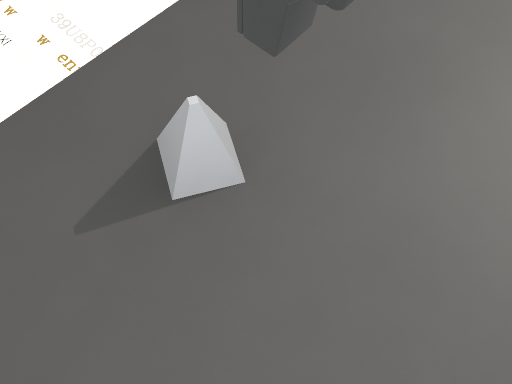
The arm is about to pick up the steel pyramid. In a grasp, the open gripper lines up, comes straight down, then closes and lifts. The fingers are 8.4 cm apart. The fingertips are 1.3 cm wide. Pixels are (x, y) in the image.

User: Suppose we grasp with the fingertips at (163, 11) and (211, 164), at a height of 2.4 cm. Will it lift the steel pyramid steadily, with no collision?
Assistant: Yes.
